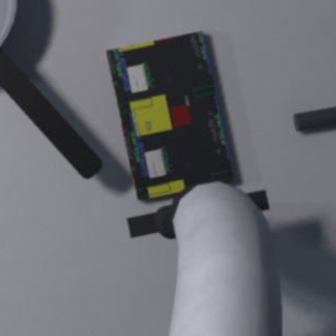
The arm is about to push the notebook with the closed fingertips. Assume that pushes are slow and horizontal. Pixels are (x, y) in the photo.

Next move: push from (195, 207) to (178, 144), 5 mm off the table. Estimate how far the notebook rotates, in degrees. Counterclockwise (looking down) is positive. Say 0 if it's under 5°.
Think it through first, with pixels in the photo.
In the photo, it goes mostly up.
The center of mass is at (169, 115).
The push's line passes through the center of mass.
Pushing up, through the center of mass, slides it with almost no turn.
Answer: 0
